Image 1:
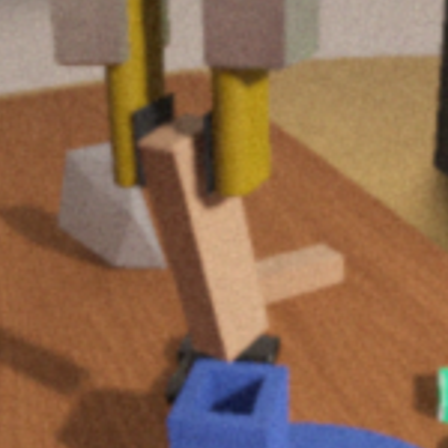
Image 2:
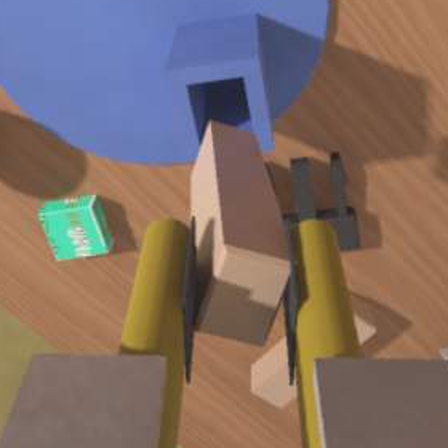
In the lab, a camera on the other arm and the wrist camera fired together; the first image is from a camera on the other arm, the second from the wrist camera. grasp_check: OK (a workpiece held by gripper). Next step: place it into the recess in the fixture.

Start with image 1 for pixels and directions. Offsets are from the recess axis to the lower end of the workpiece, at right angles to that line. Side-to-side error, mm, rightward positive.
1.5 mm

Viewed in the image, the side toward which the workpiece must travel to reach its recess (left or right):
Left

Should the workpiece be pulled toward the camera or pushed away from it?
pulled

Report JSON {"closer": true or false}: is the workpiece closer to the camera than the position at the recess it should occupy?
{"closer": false}

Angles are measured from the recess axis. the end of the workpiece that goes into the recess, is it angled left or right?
right

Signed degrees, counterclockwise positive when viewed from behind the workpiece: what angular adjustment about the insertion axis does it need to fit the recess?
+28

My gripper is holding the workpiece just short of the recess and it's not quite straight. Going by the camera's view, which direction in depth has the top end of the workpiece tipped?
Toward the camera

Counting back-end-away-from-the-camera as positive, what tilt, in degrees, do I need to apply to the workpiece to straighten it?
8 degrees

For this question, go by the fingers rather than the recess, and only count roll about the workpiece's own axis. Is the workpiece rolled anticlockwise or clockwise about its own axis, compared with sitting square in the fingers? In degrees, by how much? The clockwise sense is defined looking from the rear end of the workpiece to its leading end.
18° clockwise
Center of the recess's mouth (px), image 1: (229, 391)
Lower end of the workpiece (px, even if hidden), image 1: (231, 339)
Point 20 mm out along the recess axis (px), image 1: (226, 334)
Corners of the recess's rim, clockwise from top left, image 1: (209, 369), (266, 374), (251, 416), (191, 410)
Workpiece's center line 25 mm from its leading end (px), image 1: (214, 270)
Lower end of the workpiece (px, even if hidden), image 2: (222, 153)
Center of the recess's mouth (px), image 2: (221, 112)
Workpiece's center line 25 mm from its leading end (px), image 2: (228, 191)
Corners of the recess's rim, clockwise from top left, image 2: (186, 84), (243, 76), (254, 138), (199, 145)
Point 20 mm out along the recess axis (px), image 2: (218, 146)
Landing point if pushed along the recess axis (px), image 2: (224, 128)
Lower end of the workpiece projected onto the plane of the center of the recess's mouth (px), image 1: (234, 381)
